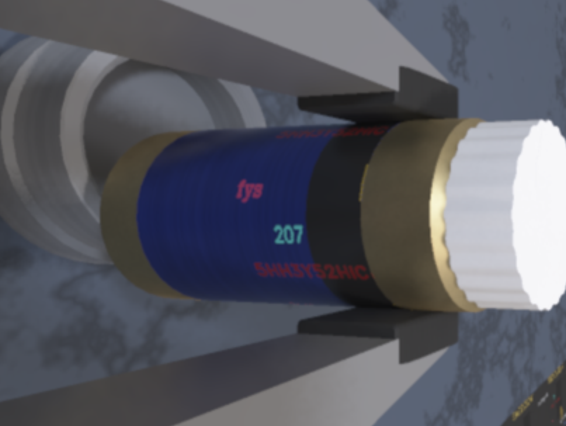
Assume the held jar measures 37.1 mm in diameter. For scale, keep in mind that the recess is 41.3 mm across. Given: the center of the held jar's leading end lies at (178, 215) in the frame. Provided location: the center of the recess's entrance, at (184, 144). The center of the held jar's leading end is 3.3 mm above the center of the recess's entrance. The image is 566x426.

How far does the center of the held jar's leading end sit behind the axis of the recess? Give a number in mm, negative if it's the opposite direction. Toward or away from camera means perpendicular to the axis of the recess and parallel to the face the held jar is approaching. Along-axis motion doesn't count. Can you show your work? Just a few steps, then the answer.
Leading end at (178, 215), recess at (184, 144)
Gap along the axis ≈ 3.3 mm
Pushed straight in, it lands at (167, 215)
Its miss has a component of 21.7 px toward the viewer
Scale that way ≈ 4.03 px/mm
Offset = 21.7 / 4.03 = 5.4 mm
Answer: -5.4
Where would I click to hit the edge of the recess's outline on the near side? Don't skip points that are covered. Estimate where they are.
(91, 141)
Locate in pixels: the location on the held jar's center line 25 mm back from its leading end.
(271, 215)
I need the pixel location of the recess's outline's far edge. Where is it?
(255, 147)
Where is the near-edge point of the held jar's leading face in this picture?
(102, 221)
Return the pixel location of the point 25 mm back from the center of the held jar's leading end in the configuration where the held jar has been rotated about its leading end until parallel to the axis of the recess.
(271, 215)
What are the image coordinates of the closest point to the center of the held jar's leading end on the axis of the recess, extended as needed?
(195, 144)
